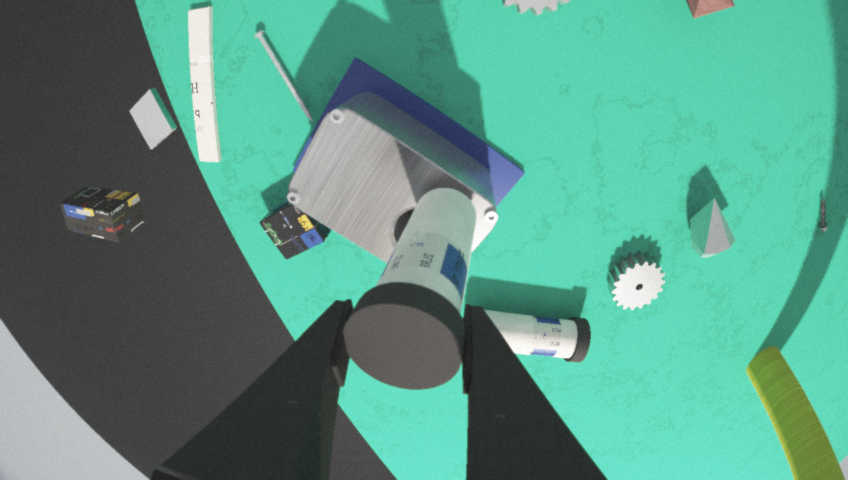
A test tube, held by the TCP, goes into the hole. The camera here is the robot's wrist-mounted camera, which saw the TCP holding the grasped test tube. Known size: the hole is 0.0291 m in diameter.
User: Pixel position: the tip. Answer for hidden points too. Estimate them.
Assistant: (446, 215)

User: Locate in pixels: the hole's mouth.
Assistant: (421, 235)

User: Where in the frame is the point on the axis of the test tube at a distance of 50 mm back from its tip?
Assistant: (425, 278)

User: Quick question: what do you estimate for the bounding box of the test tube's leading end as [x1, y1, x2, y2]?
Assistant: [418, 189, 473, 239]

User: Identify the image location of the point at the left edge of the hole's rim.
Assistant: (393, 231)

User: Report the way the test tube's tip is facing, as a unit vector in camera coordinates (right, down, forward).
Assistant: [0.20, -0.49, 0.85]

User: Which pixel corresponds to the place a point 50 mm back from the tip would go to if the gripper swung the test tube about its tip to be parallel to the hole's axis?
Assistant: (439, 280)

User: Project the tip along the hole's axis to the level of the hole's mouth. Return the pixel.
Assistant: (446, 208)

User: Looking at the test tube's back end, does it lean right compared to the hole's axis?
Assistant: No

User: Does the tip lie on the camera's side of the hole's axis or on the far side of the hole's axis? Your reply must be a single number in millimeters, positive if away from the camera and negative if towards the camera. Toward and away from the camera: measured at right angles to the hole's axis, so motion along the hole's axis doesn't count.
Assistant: -17.0
